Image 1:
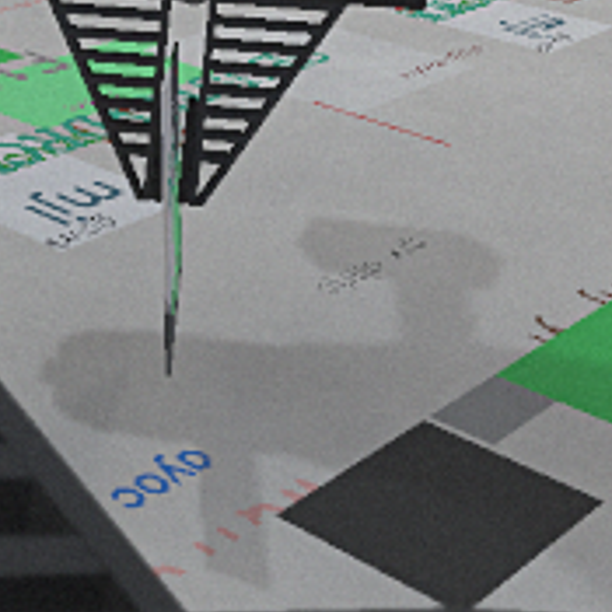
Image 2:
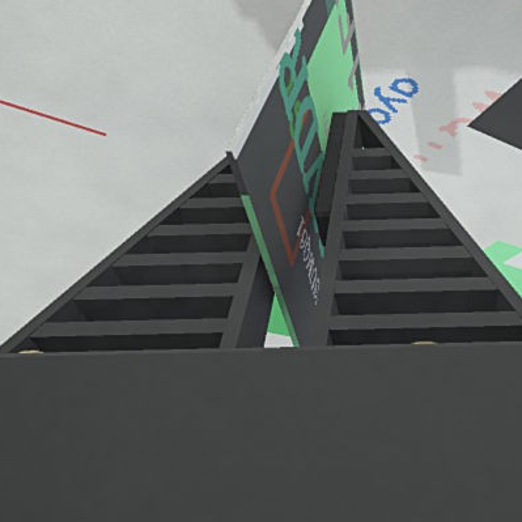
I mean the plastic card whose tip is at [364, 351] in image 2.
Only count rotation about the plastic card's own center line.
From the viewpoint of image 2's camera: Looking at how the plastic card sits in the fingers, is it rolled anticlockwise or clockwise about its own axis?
clockwise
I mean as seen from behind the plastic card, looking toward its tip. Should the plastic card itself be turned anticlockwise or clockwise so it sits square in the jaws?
anticlockwise
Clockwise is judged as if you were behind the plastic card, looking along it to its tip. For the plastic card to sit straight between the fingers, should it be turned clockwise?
no
